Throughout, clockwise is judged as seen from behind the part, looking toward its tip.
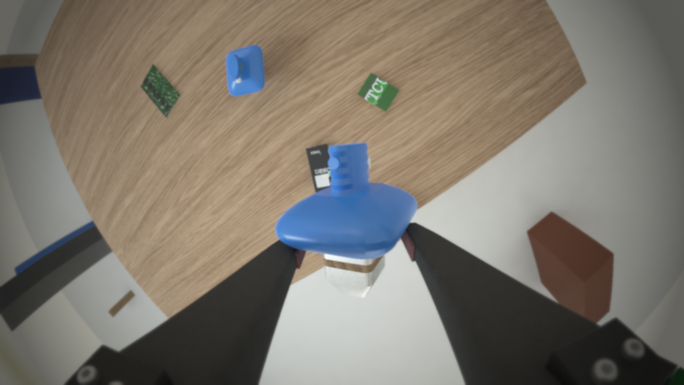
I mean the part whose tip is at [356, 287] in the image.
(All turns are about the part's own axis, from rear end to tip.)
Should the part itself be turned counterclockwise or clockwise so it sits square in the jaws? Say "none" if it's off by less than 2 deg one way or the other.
Counterclockwise
